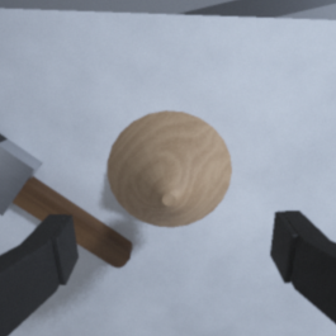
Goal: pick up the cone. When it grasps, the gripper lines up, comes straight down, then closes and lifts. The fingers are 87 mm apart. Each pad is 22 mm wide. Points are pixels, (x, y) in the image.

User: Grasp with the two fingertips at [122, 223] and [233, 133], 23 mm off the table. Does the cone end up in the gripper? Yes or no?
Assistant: No
